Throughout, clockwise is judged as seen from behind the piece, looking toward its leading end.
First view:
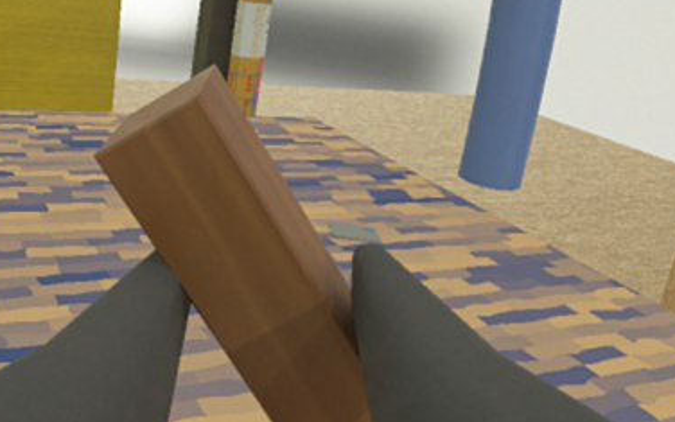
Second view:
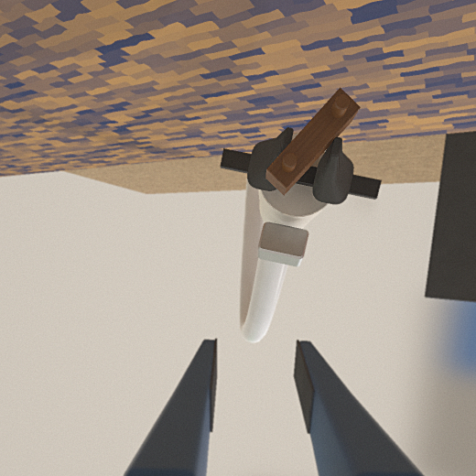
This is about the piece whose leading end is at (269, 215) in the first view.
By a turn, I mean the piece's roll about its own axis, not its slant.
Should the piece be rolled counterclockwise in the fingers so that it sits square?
No
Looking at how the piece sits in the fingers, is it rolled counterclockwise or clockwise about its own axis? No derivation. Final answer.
Counterclockwise
